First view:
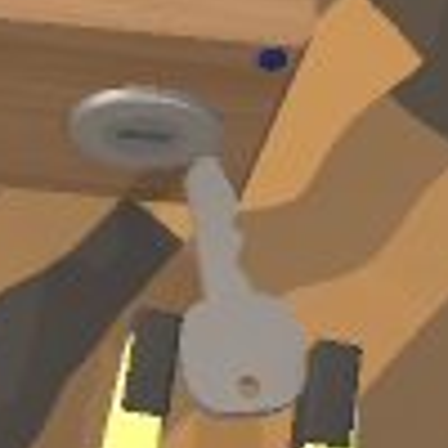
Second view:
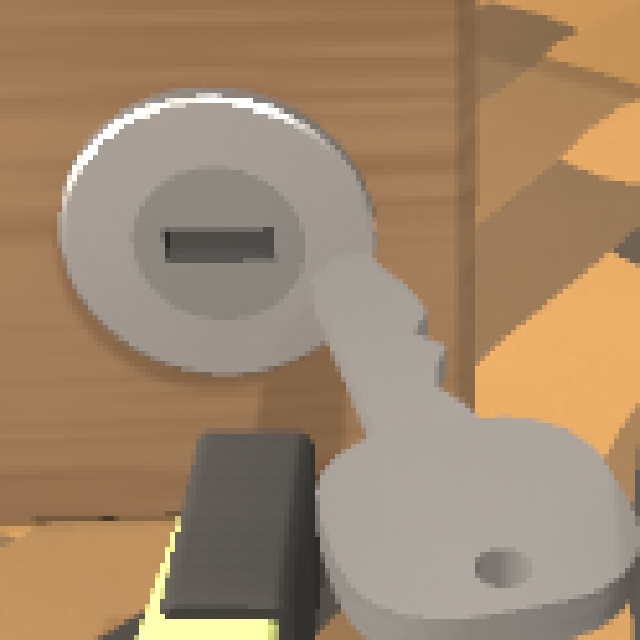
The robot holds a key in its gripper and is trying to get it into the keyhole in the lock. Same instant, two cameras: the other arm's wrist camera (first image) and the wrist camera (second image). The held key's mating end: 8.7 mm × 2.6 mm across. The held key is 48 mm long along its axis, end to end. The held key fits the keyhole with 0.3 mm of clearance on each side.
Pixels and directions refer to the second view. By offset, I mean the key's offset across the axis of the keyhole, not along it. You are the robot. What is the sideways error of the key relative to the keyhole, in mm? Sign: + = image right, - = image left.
+11.5 mm

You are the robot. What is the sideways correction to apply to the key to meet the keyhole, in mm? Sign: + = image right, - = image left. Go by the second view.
-11.5 mm

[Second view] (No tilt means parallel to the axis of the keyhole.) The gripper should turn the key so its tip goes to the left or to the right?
So the tip goes to the right.

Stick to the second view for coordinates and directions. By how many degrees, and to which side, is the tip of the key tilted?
12° to the left

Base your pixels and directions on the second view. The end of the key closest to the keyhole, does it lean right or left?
It leans left.
